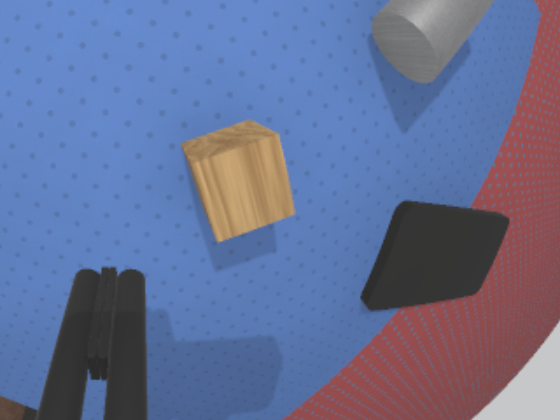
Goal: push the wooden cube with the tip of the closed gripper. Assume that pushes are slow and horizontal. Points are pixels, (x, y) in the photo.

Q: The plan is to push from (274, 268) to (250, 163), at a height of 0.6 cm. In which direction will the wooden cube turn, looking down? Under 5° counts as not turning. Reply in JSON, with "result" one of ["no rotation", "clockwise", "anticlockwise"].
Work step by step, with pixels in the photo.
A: In the photo, it goes mostly up.
The center of mass is at (235, 176). Projected to the push's height, it's at (229, 168).
The push's line passes right of the center of mass.
Pushing up, right of the center of mass, turns it counterclockwise.
Answer: {"result": "anticlockwise"}
